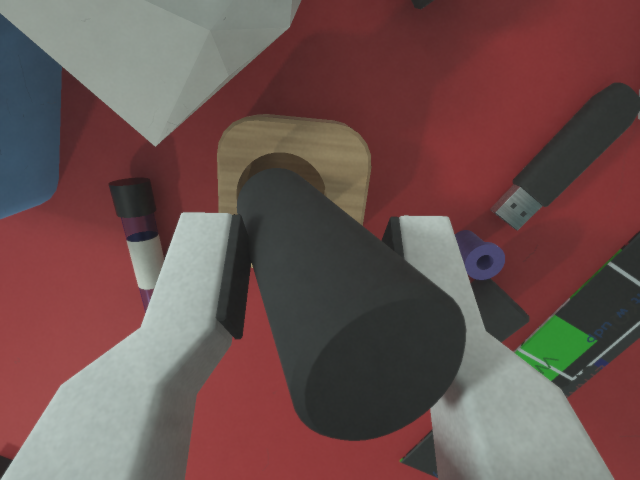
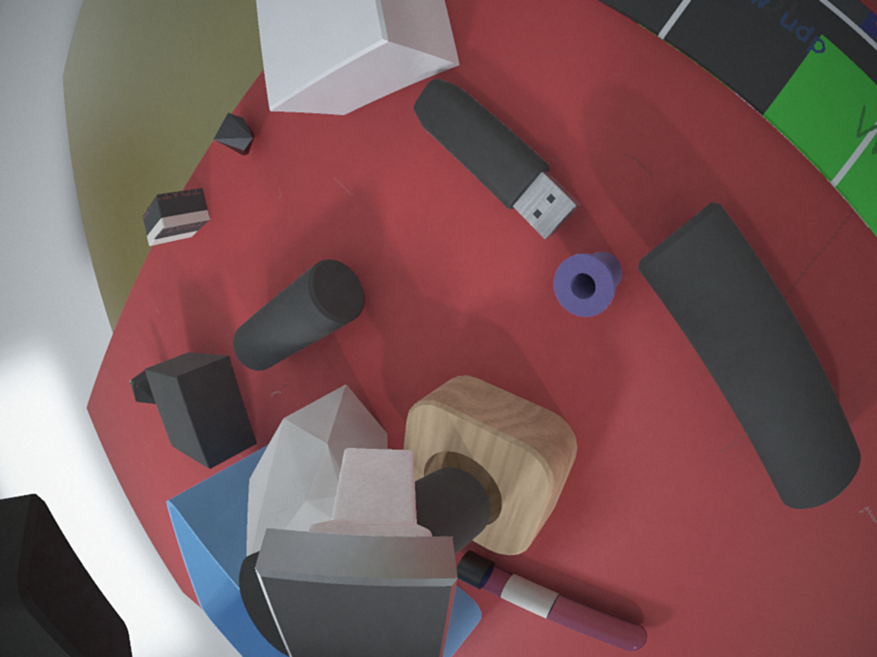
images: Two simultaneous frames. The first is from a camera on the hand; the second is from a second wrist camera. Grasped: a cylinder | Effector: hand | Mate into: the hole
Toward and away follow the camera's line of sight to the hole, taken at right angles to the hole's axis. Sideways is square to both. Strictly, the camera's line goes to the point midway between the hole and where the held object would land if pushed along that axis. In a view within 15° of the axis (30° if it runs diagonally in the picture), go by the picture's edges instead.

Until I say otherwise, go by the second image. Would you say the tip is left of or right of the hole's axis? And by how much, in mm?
right, 1.6 mm
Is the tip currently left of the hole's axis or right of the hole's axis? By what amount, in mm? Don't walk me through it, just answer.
right, 1.6 mm
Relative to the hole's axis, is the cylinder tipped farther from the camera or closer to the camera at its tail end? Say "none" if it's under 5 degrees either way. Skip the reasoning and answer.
closer
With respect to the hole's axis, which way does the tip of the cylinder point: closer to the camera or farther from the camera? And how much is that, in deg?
farther, 16 degrees
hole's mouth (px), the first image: (281, 198)
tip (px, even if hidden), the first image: (275, 205)
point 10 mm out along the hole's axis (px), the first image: (278, 208)
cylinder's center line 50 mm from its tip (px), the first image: (333, 290)
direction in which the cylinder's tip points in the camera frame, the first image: [-0.31, -0.37, 0.87]
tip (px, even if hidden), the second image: (456, 502)
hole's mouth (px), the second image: (461, 490)
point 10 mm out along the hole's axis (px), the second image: (442, 509)
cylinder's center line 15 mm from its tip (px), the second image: (429, 520)
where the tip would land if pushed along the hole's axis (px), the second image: (464, 495)
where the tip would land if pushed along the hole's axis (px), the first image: (277, 202)
